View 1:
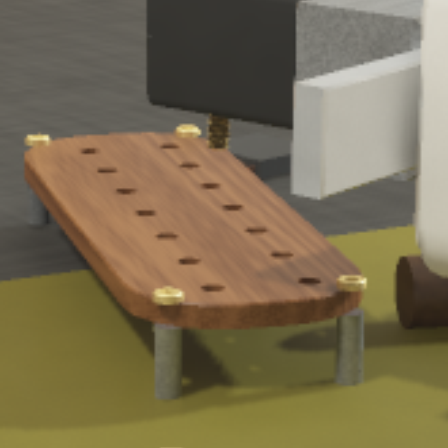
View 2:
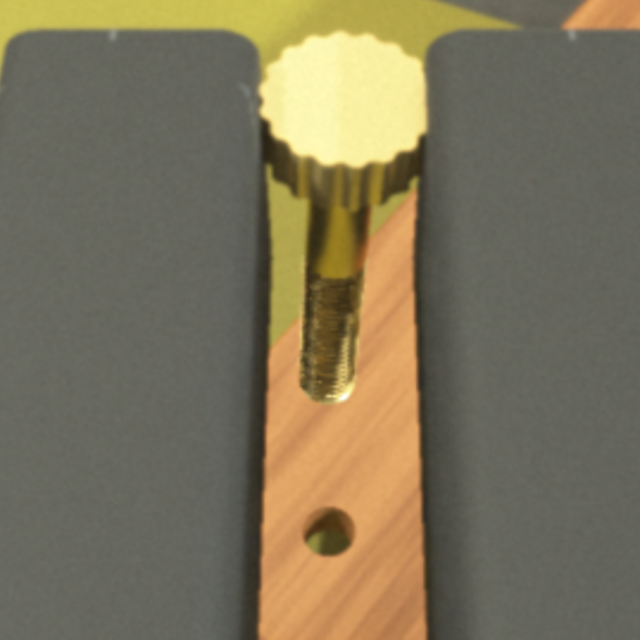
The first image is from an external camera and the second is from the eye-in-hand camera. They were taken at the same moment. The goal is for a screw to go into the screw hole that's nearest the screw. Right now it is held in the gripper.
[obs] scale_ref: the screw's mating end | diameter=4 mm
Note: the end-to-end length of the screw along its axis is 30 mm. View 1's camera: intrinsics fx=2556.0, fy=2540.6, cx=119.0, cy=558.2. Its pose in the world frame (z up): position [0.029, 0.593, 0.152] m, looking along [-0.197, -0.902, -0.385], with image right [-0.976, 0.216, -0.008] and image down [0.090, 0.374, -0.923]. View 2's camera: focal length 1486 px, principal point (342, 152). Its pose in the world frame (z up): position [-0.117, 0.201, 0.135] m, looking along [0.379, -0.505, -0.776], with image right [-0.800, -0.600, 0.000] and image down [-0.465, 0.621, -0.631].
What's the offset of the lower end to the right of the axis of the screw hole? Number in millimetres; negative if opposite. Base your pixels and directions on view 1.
0.7
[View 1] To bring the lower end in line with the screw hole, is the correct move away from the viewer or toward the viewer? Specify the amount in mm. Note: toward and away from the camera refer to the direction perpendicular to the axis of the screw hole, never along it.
0.6 mm away
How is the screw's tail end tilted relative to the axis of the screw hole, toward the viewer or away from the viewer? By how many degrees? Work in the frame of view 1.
2 degrees away
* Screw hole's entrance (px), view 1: (212, 288)
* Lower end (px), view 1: (218, 147)
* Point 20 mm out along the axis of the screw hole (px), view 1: (213, 181)
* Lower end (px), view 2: (326, 380)
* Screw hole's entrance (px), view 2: (329, 531)
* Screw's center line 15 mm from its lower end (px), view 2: (335, 256)
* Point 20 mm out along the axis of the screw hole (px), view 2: (327, 413)
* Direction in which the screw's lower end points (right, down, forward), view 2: [-0.05, 0.63, 0.77]
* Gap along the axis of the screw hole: 26.3 mm
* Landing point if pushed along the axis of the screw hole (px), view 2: (329, 542)
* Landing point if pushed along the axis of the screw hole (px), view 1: (217, 288)
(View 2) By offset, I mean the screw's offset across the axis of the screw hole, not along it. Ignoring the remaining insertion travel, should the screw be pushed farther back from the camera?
Yes.
